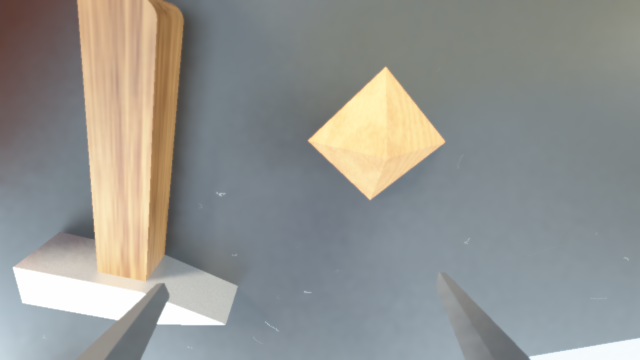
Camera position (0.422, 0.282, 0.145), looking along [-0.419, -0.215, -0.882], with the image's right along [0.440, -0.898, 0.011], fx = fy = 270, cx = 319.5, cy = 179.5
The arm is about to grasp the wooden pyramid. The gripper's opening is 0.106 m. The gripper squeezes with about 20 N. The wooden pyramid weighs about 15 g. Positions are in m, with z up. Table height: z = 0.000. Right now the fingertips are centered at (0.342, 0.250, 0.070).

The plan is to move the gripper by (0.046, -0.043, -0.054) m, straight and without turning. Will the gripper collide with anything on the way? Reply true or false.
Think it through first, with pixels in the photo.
Path of the gripper's tip: (301, 283) to (416, 171)
Height above the table: 0.070 m to 0.017 m
Nothing is in the way.
Answer: false
